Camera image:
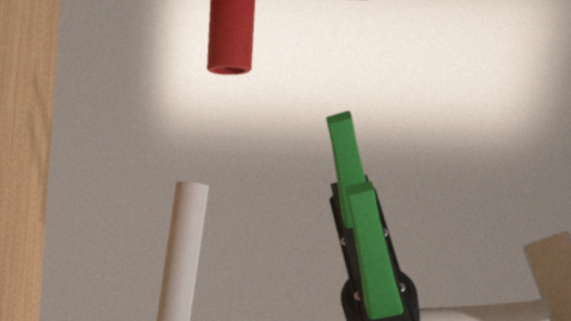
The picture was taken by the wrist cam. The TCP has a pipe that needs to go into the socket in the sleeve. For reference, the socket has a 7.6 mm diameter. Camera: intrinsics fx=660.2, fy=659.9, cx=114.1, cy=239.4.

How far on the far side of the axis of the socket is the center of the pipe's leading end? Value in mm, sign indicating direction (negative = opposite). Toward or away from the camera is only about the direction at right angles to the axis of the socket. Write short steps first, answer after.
Tip at (192,184), socket at (229,70)
Gap along the axis ≈ 27.4 mm
Pushed straight in, it lands at (198,60)
Its miss has a component of 9.6 px nearer to the camera
Scale that way ≈ 0.99 px/mm
Offset = 9.6 / 0.99 = 9.7 mm
=> -9.7
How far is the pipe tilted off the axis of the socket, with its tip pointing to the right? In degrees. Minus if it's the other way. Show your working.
Tip at (192,184)
20 mm back along its center line: (179,272)
If it were straight, that would be at (188,273)
The difference has a component of 8.0 px to the left
At about 4.48 px/mm, that's 8.0 / 4.48 = 1.8 mm
Its rear end leans asin(1.8 / 20) = 5° that way, so its tip points to the right
=> 5
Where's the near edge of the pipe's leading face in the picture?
(192,182)
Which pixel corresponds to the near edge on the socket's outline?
(229,67)
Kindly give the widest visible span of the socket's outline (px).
33
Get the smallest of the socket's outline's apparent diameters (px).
7
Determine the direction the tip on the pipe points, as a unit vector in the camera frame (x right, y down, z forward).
[0.14, -0.99, 0.01]
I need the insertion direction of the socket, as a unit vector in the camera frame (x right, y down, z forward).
[0.05, -1.00, -0.04]
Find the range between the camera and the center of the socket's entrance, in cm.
16.3 cm
